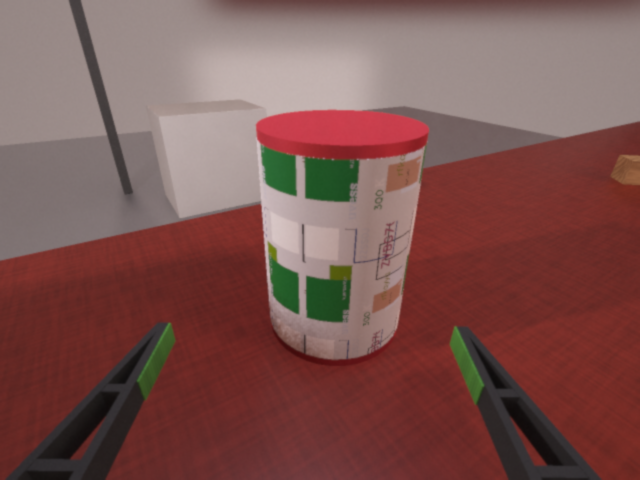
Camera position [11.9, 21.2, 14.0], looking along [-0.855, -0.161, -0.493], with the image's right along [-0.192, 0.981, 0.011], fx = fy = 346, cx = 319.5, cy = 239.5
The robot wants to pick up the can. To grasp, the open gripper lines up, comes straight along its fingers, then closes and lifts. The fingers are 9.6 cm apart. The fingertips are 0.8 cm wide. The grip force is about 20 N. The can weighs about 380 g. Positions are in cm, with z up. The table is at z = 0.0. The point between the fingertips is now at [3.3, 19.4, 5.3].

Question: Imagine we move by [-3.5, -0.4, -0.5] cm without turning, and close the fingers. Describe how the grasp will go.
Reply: A finger catches its edge, and pushes it aside.

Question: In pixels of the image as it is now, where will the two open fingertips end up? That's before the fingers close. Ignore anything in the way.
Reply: [211, 284] and [430, 286]
